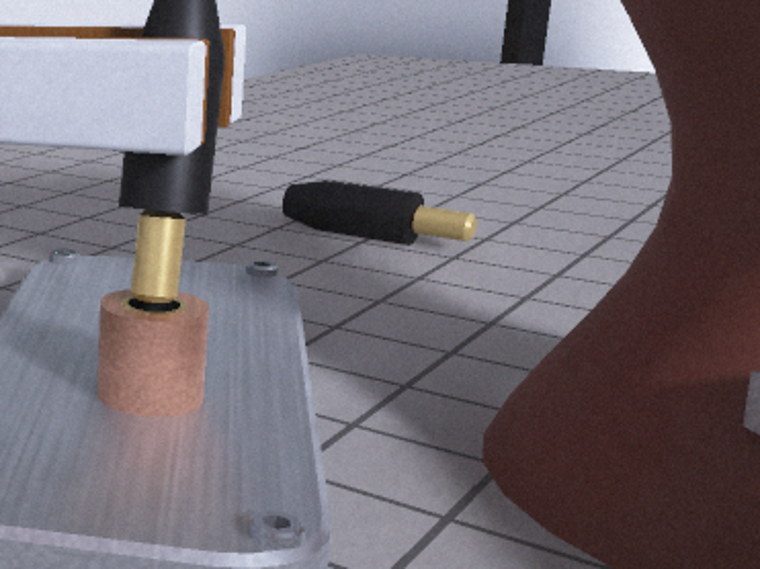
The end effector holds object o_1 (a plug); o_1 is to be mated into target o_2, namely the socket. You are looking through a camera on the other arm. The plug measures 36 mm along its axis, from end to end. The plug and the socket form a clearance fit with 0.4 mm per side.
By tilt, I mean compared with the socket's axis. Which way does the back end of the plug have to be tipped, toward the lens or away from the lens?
Toward the lens

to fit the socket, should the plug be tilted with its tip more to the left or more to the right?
right

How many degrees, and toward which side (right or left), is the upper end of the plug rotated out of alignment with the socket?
3° to the right
